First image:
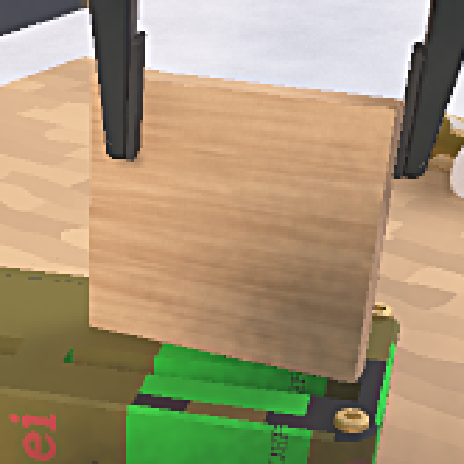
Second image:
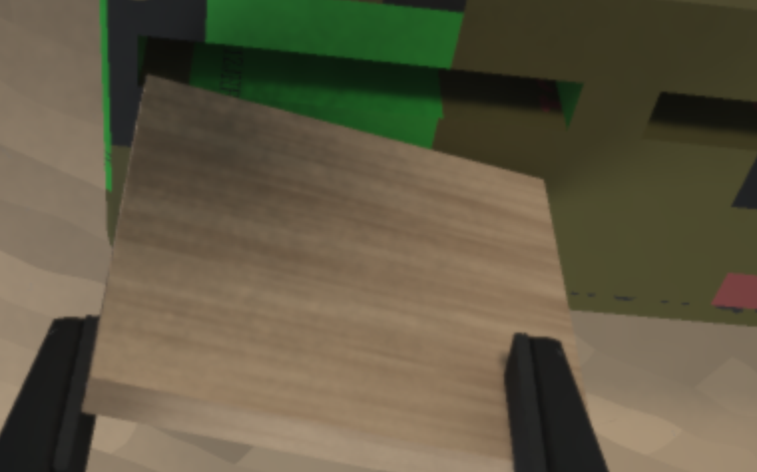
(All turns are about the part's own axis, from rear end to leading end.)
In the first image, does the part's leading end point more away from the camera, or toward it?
Away

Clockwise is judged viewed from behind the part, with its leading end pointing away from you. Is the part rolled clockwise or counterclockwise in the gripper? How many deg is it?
15.5° clockwise

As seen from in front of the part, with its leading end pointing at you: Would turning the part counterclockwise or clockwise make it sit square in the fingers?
Clockwise
